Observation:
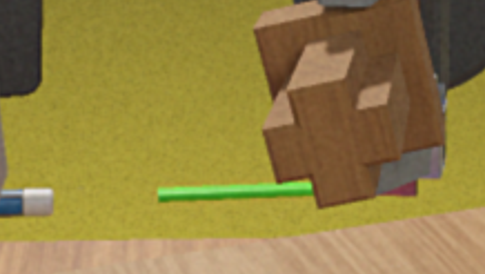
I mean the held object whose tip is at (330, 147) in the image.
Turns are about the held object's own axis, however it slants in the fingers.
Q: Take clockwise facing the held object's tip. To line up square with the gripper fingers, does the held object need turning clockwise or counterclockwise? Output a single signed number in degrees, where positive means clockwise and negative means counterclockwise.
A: 14
